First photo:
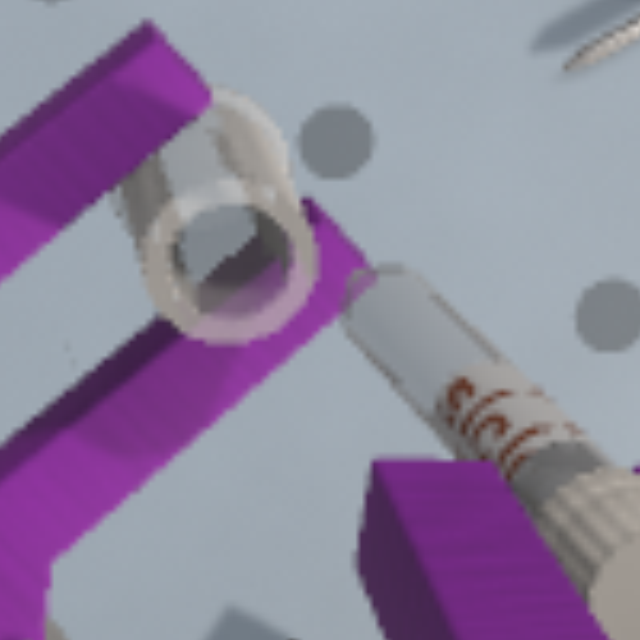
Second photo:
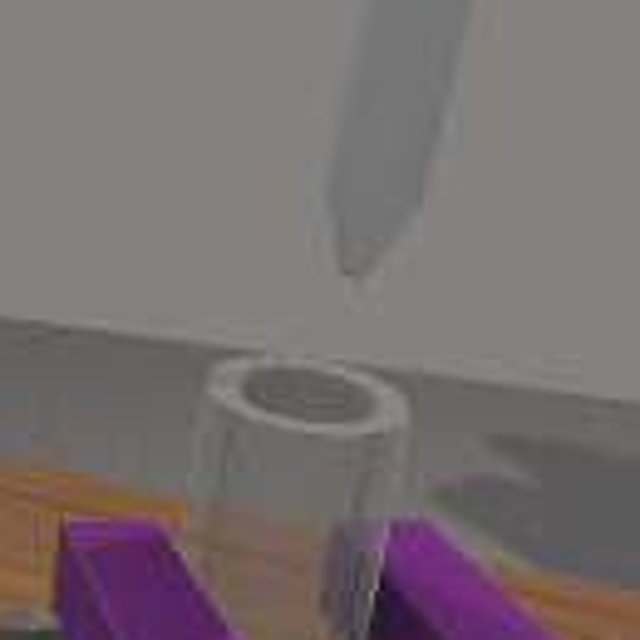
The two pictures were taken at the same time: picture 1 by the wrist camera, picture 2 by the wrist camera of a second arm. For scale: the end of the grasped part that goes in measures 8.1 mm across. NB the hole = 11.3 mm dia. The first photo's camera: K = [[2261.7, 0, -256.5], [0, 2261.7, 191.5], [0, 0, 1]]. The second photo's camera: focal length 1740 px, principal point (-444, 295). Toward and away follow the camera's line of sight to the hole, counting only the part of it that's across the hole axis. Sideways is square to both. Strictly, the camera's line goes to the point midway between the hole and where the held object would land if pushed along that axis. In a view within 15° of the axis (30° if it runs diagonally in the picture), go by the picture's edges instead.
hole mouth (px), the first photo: (229, 262)
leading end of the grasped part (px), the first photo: (359, 279)
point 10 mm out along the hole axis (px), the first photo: (242, 298)
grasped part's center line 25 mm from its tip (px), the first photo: (462, 387)
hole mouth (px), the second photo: (305, 393)
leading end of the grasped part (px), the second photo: (352, 274)
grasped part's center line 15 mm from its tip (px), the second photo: (393, 106)
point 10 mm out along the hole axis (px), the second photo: (324, 283)
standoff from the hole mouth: 7.6 mm
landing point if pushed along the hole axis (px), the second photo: (338, 353)
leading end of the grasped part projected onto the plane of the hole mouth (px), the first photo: (345, 253)

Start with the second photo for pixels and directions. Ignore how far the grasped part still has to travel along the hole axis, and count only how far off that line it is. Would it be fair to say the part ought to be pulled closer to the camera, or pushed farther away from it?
pulled

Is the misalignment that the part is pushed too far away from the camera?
Yes

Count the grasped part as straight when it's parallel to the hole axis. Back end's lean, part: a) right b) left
a

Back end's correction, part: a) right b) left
b

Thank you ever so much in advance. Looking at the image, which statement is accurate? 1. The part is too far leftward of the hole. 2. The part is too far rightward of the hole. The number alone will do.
2

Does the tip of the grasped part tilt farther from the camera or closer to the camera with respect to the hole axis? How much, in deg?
8° closer
